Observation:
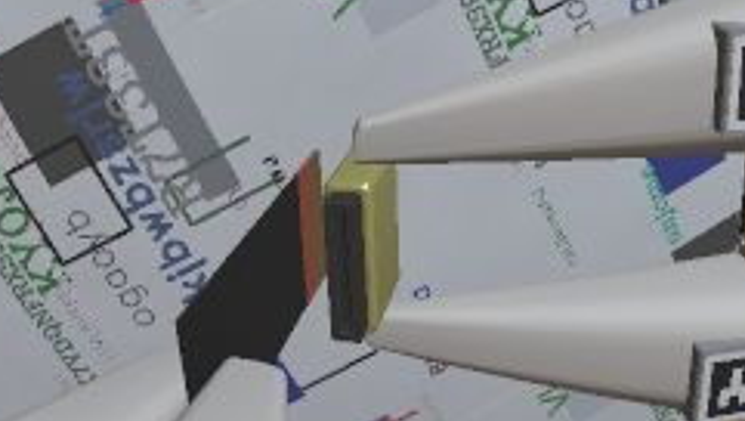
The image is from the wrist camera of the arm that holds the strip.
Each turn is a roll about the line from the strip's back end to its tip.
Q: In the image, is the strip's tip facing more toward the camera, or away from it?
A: Away
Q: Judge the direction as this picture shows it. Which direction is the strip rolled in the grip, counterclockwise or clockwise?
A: Counterclockwise
